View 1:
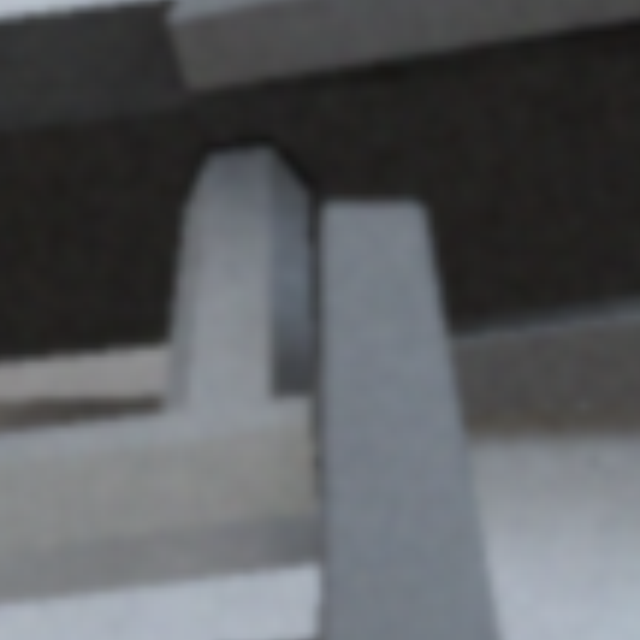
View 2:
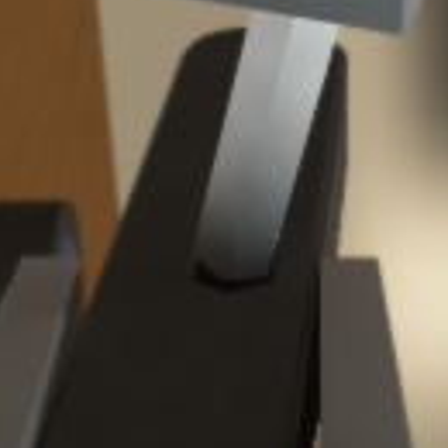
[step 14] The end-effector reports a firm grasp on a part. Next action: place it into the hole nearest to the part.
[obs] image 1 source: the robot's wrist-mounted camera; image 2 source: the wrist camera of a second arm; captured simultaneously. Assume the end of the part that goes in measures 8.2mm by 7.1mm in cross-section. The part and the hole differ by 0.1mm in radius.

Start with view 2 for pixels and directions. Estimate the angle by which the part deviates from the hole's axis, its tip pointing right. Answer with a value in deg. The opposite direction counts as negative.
-12
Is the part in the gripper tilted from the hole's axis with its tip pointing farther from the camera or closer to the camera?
Farther
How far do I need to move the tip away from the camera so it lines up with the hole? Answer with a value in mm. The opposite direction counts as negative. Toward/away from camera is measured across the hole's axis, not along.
0.0
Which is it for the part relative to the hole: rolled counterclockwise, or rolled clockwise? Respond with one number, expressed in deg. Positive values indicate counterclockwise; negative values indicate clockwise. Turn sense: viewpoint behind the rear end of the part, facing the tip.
-4
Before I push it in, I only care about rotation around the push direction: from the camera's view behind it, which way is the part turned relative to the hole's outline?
Clockwise
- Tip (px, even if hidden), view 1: (247, 200)
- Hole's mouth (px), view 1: (250, 190)
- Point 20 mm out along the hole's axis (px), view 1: (195, 359)
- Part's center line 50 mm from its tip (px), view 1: (236, 472)
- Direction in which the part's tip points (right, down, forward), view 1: [-0.05, -0.13, 0.99]
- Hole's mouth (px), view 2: (233, 265)
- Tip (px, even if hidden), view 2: (233, 253)
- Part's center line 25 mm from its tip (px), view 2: (290, 40)
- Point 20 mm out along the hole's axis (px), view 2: (229, 67)
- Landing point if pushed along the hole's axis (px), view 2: (233, 265)
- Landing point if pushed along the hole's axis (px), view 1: (250, 190)
